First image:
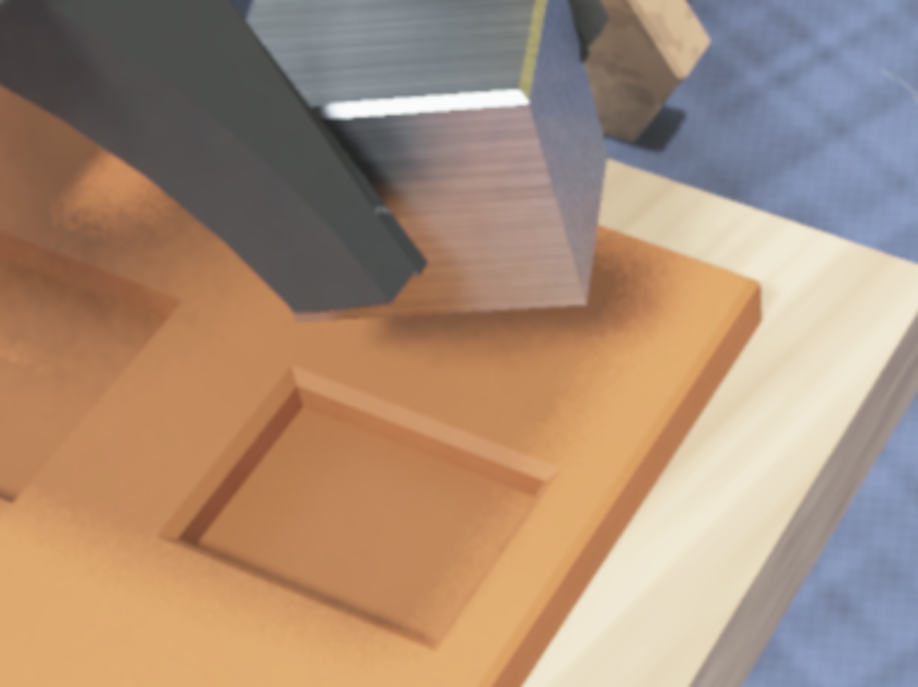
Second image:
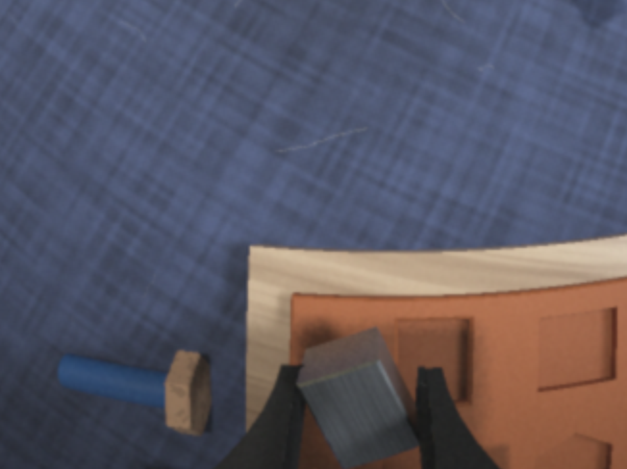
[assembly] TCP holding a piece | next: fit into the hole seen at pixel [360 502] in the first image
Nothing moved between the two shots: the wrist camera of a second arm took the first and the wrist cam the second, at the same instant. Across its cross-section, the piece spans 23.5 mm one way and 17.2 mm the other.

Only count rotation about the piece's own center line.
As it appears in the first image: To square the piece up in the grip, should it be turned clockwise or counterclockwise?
clockwise
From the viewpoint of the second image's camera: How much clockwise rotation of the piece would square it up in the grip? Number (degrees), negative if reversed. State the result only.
23
